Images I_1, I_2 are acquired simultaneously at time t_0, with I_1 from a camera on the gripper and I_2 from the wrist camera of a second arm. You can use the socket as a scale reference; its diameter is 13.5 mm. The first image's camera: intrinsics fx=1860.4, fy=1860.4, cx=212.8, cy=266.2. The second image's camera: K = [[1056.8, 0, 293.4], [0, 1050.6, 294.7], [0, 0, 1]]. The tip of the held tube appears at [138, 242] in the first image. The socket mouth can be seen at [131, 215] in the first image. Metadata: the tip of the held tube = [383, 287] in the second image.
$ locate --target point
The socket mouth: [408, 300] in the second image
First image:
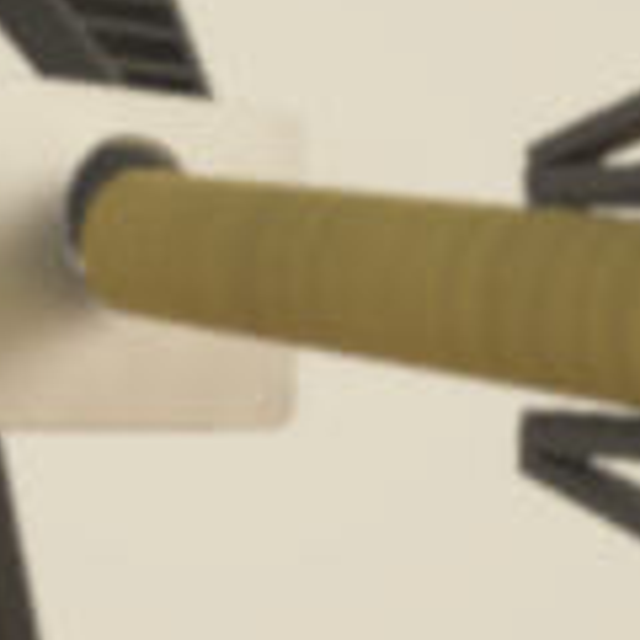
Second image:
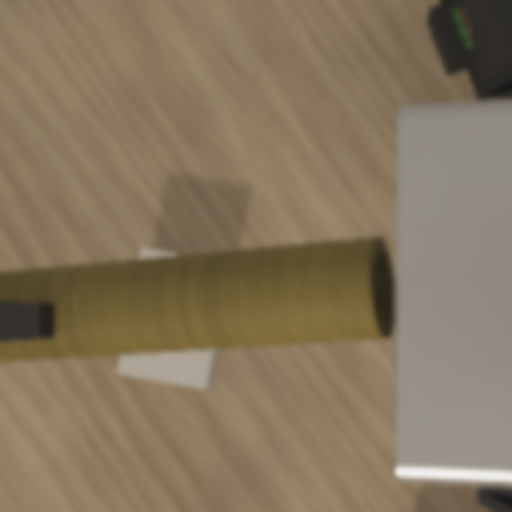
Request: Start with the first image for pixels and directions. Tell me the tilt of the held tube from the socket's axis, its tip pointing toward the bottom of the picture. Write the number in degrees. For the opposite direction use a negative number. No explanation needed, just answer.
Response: -6
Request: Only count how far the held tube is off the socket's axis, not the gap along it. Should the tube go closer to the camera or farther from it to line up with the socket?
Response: Farther
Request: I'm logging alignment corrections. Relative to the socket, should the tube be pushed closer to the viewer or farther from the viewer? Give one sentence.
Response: It should be pushed farther from the viewer.
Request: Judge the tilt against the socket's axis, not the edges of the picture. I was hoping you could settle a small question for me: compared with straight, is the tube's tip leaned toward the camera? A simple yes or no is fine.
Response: Yes
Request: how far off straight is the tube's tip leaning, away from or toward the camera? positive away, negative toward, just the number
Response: -4°
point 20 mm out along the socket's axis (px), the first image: [269, 210]
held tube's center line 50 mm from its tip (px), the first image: [589, 306]
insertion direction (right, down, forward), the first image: [-0.62, 0.00, 0.79]
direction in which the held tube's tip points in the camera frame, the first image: [-0.67, -0.10, 0.74]
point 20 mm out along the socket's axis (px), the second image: [253, 299]
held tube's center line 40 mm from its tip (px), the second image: [106, 309]
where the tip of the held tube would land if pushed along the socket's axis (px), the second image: [411, 287]
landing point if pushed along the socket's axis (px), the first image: [115, 243]
